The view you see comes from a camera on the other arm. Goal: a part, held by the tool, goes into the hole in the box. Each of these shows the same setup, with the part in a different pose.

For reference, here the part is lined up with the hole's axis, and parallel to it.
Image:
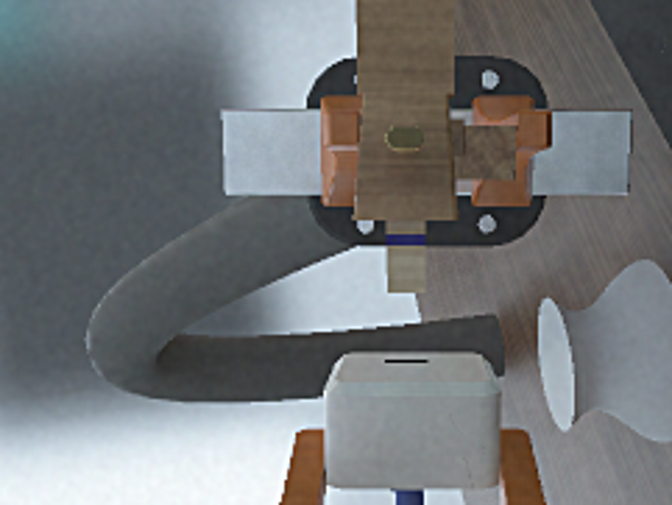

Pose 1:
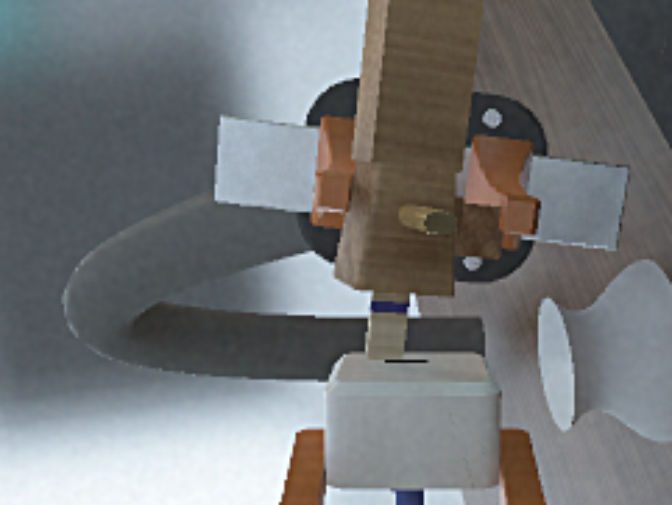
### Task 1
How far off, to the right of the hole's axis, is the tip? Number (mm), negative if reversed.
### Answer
-3.7
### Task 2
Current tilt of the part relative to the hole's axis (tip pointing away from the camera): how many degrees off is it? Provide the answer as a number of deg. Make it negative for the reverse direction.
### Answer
2
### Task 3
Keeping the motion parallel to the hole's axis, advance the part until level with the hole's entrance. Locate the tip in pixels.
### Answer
(383, 363)

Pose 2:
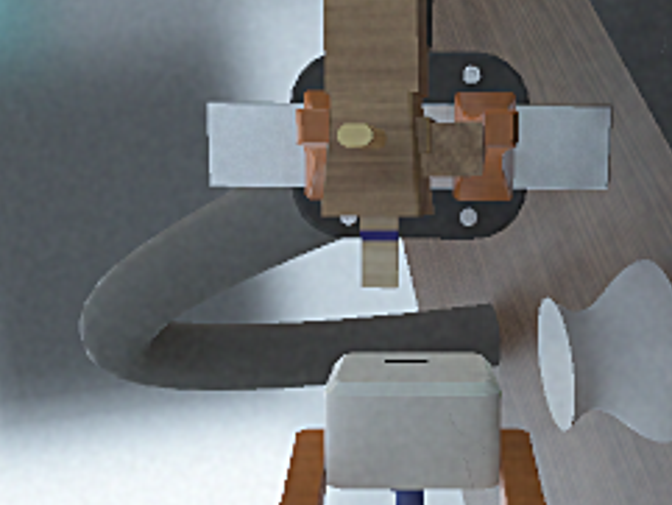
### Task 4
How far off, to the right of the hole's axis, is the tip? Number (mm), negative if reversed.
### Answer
-4.3
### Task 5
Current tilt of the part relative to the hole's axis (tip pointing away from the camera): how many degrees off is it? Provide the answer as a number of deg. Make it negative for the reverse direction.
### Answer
-1
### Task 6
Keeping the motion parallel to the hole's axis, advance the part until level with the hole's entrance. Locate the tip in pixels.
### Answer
(380, 357)

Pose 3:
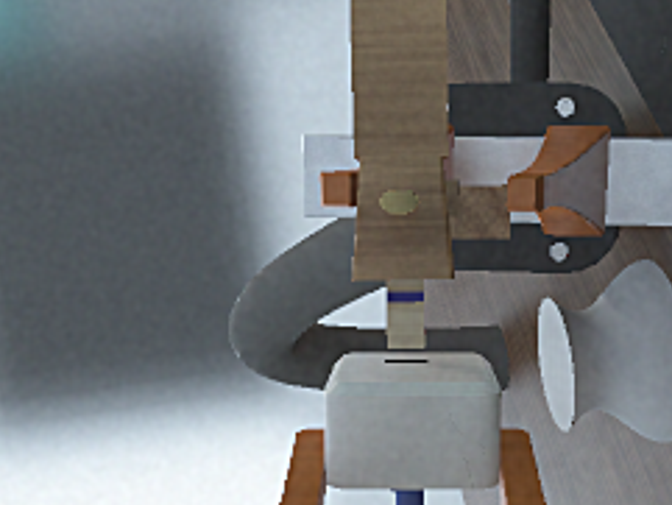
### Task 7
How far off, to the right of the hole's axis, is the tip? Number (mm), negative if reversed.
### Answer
0.0
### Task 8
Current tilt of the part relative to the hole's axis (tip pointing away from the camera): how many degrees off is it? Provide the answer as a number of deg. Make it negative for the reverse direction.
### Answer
-2
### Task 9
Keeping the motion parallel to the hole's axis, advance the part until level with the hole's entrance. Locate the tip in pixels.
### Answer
(406, 359)
